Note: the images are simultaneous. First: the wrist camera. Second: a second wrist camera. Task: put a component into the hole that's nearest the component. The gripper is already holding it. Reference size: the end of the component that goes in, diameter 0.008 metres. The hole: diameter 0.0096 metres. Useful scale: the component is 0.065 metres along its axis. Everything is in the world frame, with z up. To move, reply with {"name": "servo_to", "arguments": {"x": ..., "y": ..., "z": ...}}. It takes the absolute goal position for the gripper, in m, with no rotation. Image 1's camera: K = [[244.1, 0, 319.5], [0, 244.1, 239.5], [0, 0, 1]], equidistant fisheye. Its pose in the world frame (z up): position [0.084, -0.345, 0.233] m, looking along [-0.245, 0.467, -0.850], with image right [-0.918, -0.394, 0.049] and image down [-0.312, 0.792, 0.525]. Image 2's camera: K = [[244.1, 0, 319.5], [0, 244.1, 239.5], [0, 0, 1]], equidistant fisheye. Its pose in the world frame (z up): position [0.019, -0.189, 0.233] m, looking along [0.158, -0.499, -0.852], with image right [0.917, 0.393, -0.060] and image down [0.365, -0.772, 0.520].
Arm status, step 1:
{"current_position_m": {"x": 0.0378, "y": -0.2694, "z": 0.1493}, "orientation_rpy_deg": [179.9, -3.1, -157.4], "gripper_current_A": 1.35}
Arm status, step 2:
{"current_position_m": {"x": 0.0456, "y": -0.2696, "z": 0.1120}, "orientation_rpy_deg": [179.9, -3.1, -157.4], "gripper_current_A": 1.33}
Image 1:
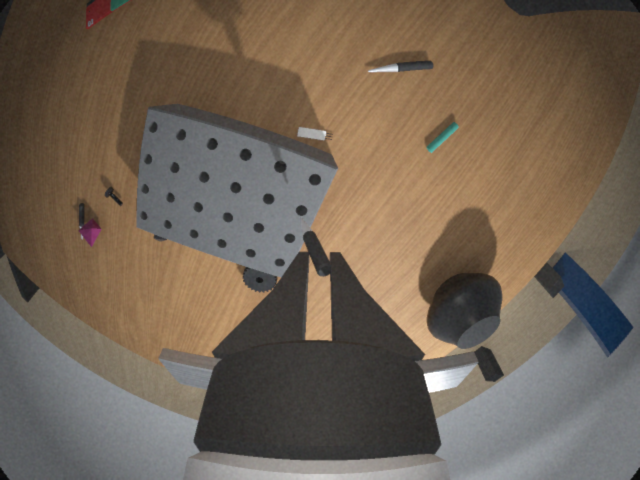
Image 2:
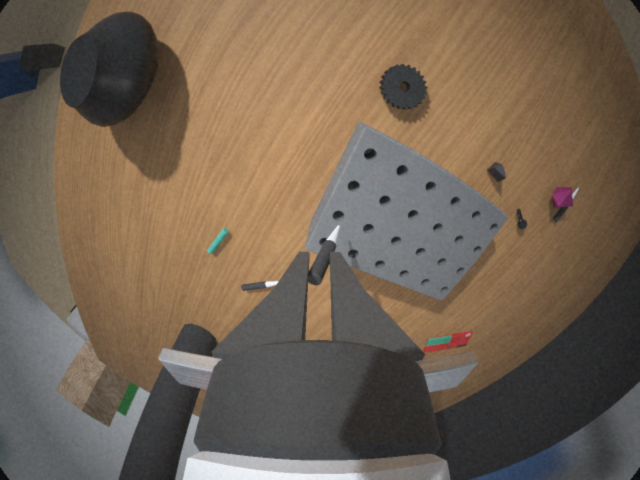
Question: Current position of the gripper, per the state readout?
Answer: {"x": 0.0456, "y": -0.2696, "z": 0.1120}
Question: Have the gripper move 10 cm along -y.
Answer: {"name": "servo_to", "arguments": {"x": 0.0456, "y": -0.3696, "z": 0.1120}}
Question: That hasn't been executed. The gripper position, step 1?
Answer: {"x": 0.0378, "y": -0.2694, "z": 0.1493}
